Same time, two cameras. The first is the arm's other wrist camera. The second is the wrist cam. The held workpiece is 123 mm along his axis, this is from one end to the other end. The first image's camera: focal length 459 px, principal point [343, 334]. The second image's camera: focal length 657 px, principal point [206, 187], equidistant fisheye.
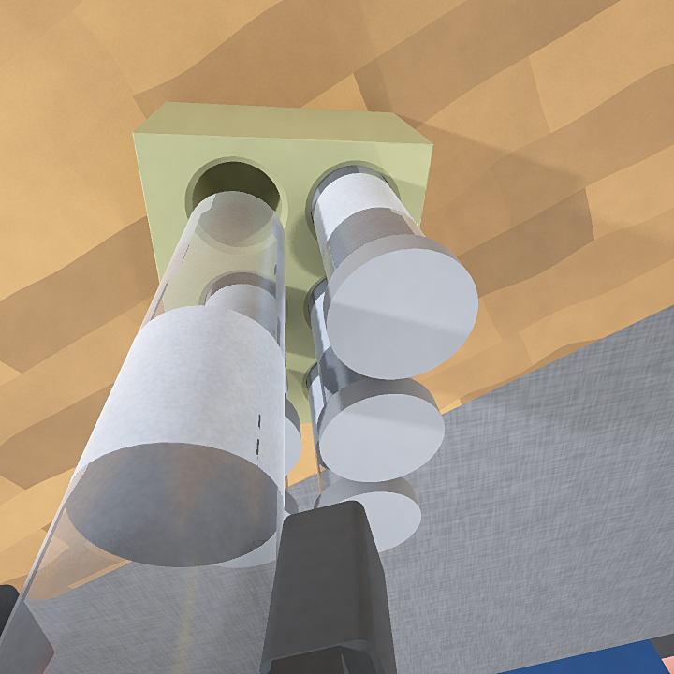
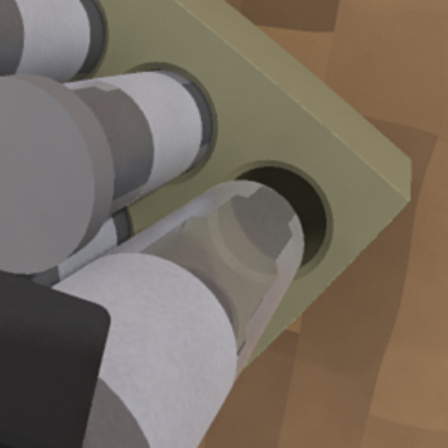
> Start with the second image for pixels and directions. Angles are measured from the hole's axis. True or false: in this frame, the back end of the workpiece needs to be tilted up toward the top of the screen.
False

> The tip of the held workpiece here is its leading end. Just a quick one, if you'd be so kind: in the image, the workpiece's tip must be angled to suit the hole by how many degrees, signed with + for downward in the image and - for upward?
-2°

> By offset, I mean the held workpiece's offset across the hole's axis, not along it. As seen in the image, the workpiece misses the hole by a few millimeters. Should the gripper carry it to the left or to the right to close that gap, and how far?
To the right, 2.0 mm

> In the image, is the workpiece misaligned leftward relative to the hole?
Yes

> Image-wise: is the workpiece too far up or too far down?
Too far up

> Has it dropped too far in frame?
No
